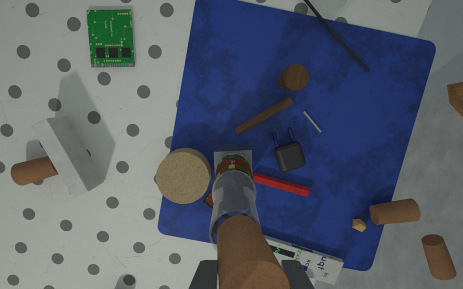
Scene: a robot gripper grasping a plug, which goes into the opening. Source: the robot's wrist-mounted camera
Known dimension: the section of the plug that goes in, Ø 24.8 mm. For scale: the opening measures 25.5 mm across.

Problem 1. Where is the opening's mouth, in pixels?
x=235, y=234
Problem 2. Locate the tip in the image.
x=238, y=235
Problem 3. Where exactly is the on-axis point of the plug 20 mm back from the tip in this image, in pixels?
x=244, y=256
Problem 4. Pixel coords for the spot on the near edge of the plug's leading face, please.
x=237, y=215
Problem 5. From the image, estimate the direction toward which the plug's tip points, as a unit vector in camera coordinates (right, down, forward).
[-0.11, -0.15, 0.98]
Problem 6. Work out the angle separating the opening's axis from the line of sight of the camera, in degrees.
26
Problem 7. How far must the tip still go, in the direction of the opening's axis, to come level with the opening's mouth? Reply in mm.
2.6 mm
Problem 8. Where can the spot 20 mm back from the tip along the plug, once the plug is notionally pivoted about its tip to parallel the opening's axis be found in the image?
x=239, y=256
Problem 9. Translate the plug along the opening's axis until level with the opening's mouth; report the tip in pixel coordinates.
x=238, y=233
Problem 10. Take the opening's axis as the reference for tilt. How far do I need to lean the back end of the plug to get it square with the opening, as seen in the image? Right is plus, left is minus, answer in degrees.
-6°
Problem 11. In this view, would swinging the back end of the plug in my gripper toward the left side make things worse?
No
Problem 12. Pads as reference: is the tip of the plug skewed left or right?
Left
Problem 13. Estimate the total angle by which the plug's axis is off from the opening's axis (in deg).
6
